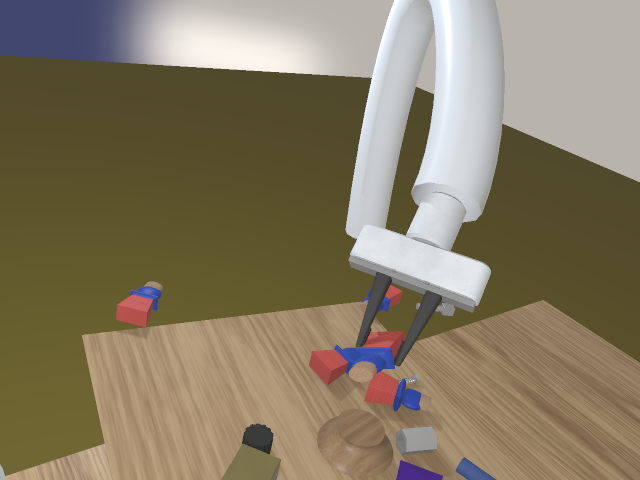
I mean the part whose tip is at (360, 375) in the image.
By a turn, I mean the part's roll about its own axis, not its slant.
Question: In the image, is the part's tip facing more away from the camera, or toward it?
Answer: Toward
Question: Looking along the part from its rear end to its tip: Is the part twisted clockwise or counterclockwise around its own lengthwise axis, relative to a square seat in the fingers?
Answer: Clockwise
